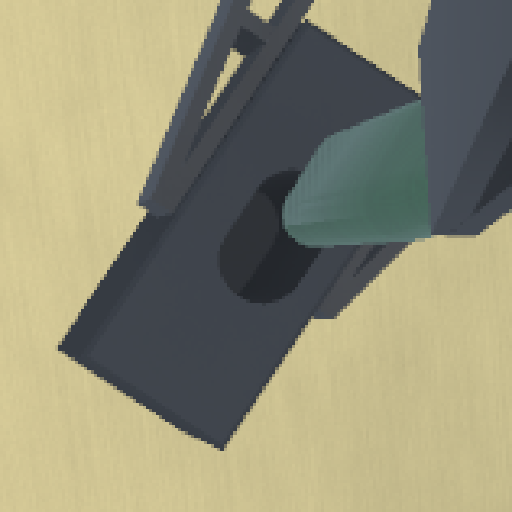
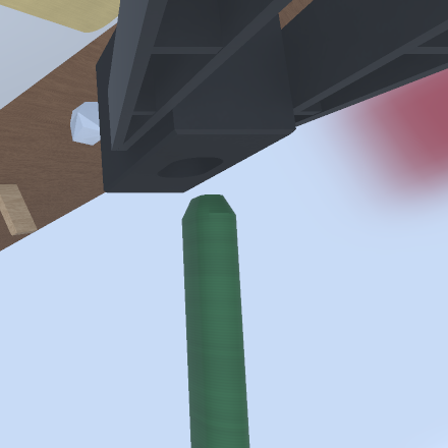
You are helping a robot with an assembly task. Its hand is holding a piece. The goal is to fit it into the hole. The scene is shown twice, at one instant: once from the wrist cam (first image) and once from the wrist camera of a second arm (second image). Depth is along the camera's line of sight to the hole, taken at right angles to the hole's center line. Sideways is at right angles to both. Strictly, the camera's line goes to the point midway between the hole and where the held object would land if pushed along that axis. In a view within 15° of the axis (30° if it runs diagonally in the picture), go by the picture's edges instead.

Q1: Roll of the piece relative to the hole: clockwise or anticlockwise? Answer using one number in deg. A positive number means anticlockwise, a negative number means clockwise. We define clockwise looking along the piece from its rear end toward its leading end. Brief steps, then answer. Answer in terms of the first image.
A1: Across its leading end, its midline runs from [305, 221] to [343, 159]
Matched to the hole, that would run from [303, 220] to [344, 160]
So it's rolled about 2° anticlockwise
=> 2
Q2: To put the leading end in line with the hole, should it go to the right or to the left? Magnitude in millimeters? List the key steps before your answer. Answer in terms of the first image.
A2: Leading end at [324, 190], hole at [278, 236]
Gap along the axis ≈ 7.9 mm
Pushed straight in, it lands at [309, 194]
Its miss has a component of 31.1 px to the right
Scale that way ≈ 8.07 px/mm
Offset = 31.1 / 8.07 = 3.9 mm
=> left, 3.9 mm
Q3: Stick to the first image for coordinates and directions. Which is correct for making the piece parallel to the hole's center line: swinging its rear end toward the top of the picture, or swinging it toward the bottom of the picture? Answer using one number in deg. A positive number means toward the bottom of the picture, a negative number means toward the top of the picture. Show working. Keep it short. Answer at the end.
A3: Leading end at [324, 190]
50 mm back along its center line: [420, 168]
If it were straight, that would be at [451, 159]
The difference has a component of 8.7 px toward the bottom of the picture
At about 10.88 px/mm, that's 8.7 / 10.88 = 0.8 mm
Its rear end leans asin(0.8 / 50) = 1° that way, so its leading end points toward the top of the picture
=> -1
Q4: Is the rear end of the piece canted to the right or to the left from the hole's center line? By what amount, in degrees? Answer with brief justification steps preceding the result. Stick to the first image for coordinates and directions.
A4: Leading end at [324, 190]
50 mm back along its center line: [420, 168]
If it were straight, that would be at [451, 159]
The difference has a component of 31.0 px to the left
At about 10.89 px/mm, that's 31.0 / 10.89 = 2.8 mm
Its rear end leans asin(2.8 / 50) = 3° that way, so its leading end points to the right
=> left, 3°
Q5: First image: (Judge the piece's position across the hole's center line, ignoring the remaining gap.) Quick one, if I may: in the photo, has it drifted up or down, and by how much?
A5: Up, 5.3 mm
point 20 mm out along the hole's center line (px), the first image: [314, 230]
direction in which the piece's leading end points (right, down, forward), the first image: [0.05, -0.05, 1.00]
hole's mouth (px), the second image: [188, 168]
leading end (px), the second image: [206, 197]
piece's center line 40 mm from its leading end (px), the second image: [217, 407]
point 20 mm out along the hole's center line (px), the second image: [198, 261]
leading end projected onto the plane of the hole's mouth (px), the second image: [202, 160]
